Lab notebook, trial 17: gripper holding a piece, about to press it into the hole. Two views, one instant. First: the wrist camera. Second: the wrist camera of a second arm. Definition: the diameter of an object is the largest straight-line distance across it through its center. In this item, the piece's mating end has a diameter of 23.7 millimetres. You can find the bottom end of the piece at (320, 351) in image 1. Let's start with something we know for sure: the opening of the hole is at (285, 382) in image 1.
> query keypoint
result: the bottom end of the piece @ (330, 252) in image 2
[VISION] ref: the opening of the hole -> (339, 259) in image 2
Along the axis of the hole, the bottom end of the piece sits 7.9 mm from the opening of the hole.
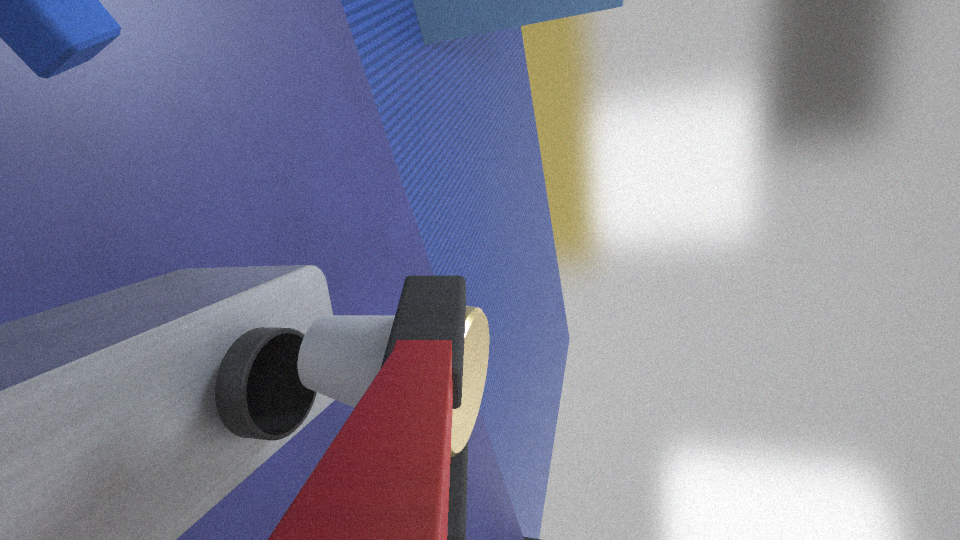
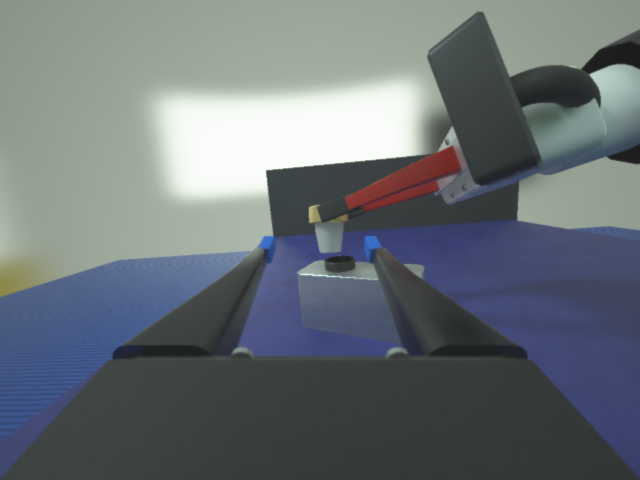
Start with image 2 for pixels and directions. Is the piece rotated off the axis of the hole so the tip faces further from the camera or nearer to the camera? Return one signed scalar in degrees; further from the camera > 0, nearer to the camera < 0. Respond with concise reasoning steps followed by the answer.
If it were straight, the piece would be seen about 77° from end-on
It's seen about 87° from end-on
Its tail end leans 87 - 77 = 10° further from the camera, so its tip points nearer to the camera
So: -10

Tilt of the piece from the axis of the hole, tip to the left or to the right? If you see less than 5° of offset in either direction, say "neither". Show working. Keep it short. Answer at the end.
Tip at (330, 252)
20 mm back along its center line: (329, 228)
If it were straight, that would be at (328, 228)
The difference has a component of 0.7 px to the right
At about 1.19 px/mm, that's 0.7 / 1.19 = 0.6 mm
Its tail end leans asin(0.6 / 20) = 2° that way, so its tip points to the left
So: neither

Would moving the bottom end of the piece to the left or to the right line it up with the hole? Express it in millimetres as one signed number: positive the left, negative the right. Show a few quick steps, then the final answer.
Tip at (330, 252), hole at (339, 259)
Gap along the axis ≈ 7.9 mm
Pushed straight in, it lands at (331, 260)
Its miss has a component of 8.3 px to the left
Scale that way ≈ 1.16 px/mm
Offset = 8.3 / 1.16 = 7.2 mm
So: -7.2

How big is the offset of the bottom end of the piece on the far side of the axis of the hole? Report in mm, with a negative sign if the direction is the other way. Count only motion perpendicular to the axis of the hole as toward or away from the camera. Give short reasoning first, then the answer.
Image 2: tip at (330, 252), hole at (339, 259)
Image 1: tip at (320, 351), hole at (285, 382)
Let g be the gap along the axis, d the offset away from image 2's camera, and s the offset to the right in image 2
s ≈ -7.2 mm
In image 2 it looks 6.6 mm out along the axis: 0.97 g + 0.26 d = 6.6
In image 1 it looks -7.9 mm across the axis (down is positive): 0.58 d + 0.81 s = -7.9
Solving: g = 7.8 mm, d = -3.6 mm
So: -3.6
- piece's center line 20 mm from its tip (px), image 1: (395, 366)
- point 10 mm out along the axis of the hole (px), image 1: (319, 385)
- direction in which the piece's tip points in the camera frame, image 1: [-0.96, -0.13, 0.24]
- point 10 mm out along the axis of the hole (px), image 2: (338, 248)
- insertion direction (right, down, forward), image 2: [0.09, 0.98, 0.18]
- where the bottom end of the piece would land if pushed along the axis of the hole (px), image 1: (293, 350)

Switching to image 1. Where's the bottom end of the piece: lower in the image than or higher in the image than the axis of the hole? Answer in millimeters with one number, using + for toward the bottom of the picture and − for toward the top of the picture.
-7.8
